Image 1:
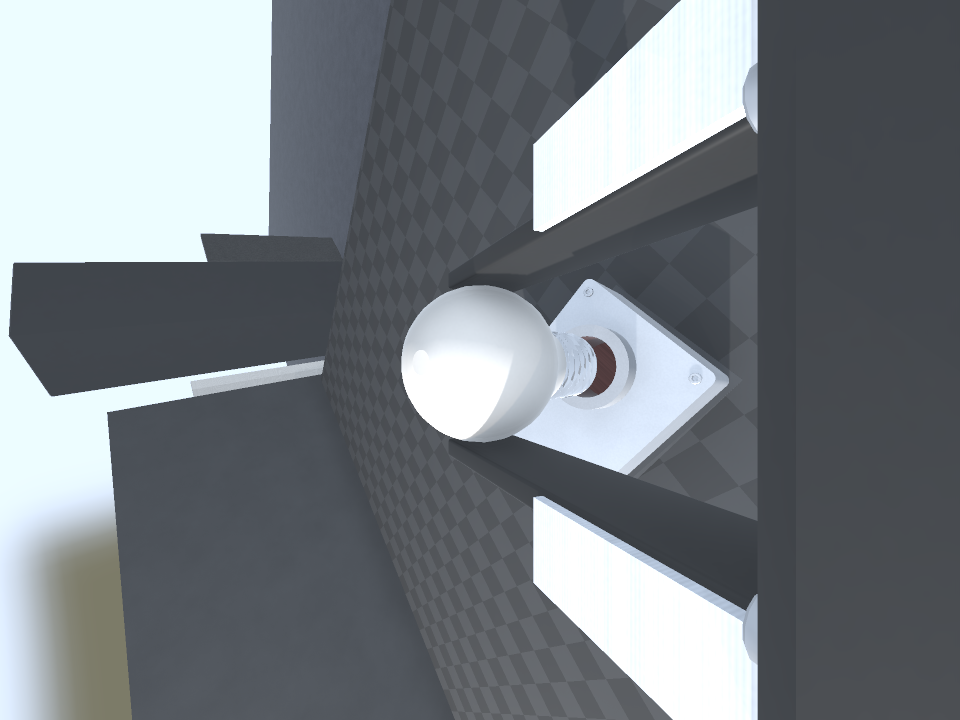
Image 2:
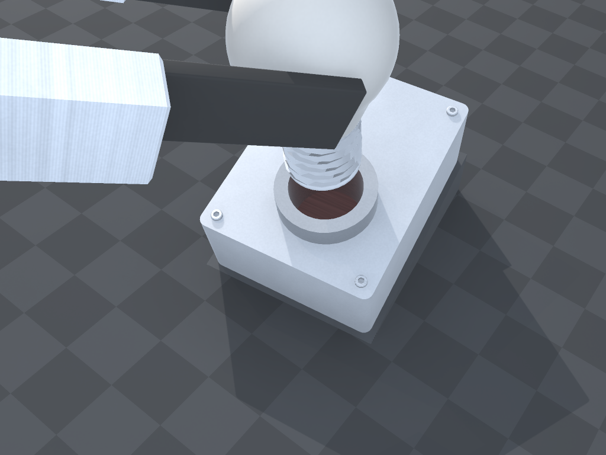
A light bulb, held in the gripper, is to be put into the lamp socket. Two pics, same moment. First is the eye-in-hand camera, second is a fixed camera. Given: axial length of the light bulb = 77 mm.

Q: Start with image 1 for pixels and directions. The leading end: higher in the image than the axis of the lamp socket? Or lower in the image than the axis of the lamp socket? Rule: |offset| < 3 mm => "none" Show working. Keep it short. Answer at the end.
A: Leading end at (568,365), lamp socket at (585,366)
Gap along the axis ≈ 16.1 mm
Pushed straight in, it lands at (585,367)
Its miss has a component of 0.7 px toward the bottom of the picture
Scale that way ≈ 2.3 px/mm
Offset = 0.7 / 2.3 = 0.3 mm
Answer: none
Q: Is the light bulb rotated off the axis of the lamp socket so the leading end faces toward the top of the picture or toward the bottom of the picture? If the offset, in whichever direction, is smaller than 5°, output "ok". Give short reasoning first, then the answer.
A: Leading end at (568,365)
50 mm back along its center line: (489,363)
If it were straight, that would be at (490,356)
The difference has a component of 7.4 px toward the bottom of the picture
At about 3.3 px/mm, that's 7.4 / 3.3 = 2.2 mm
Its back end leans asin(2.2 / 50) = 3° that way, so its leading end points toward the top of the picture
Answer: ok
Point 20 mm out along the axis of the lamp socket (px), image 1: (563,364)
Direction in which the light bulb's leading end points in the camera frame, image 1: [0.67, 0.01, 0.74]
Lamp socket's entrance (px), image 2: (325,186)
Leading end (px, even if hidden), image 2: (323,160)
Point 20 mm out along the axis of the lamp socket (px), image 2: (322,154)
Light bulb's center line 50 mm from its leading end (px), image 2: (313,51)
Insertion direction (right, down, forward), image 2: [0.08, 0.46, 0.89]
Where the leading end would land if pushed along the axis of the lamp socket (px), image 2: (325,185)
